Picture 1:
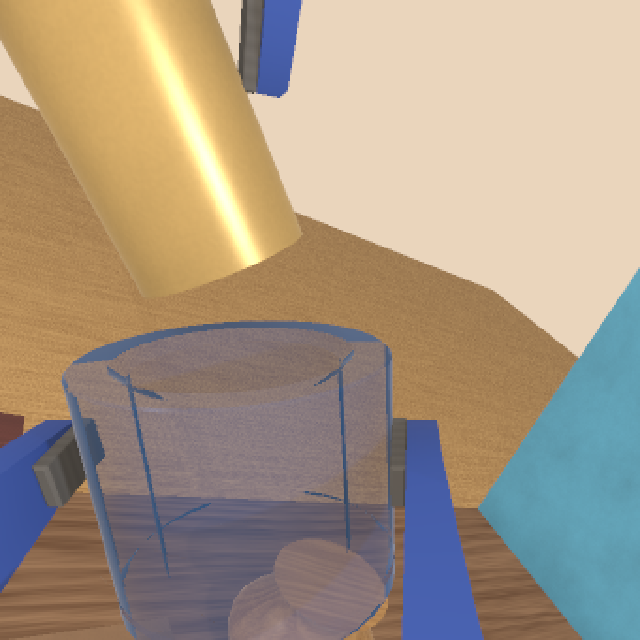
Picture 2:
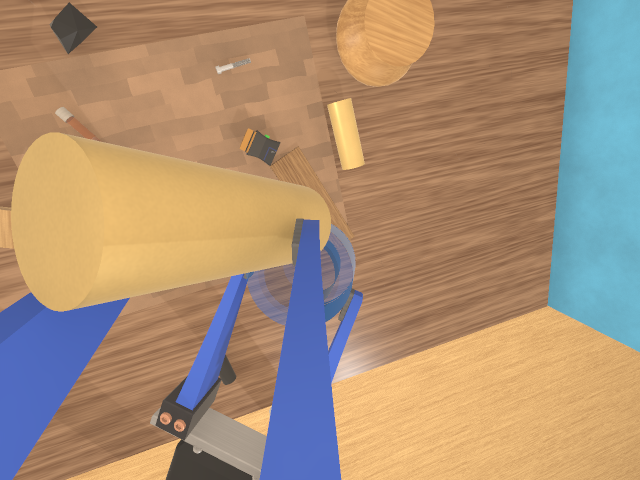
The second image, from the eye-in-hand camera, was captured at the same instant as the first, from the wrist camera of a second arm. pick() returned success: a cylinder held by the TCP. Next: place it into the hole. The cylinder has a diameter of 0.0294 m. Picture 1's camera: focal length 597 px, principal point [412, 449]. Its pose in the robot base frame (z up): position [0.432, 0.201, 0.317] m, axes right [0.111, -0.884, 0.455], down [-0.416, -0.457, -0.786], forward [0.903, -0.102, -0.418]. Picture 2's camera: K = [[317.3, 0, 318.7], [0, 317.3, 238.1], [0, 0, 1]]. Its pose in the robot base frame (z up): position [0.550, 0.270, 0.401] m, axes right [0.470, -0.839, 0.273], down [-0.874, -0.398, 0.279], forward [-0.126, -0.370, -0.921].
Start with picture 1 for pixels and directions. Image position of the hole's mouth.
[236, 354]

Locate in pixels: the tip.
[223, 263]

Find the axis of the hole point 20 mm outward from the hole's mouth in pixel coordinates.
[218, 210]

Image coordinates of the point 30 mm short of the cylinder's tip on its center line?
[131, 68]

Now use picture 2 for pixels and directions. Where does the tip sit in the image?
[296, 223]

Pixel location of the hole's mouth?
[298, 275]

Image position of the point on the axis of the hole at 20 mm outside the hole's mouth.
[286, 284]

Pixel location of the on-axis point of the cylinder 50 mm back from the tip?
[192, 223]

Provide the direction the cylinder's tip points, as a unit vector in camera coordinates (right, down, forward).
[0.45, -0.04, 0.89]

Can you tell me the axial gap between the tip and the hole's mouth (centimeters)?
1.04 cm

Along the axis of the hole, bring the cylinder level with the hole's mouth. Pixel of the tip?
[301, 223]

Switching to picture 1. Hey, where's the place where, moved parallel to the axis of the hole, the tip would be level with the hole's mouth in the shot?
[231, 322]

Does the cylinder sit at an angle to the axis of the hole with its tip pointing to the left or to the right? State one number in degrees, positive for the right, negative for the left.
19

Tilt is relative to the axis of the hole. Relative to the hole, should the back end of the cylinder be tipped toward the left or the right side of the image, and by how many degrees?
Toward the right side, 19 degrees

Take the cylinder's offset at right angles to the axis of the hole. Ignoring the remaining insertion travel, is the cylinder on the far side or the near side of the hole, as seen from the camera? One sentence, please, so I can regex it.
It is on the far side.

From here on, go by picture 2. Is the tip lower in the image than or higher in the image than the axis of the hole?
higher

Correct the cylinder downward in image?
Yes
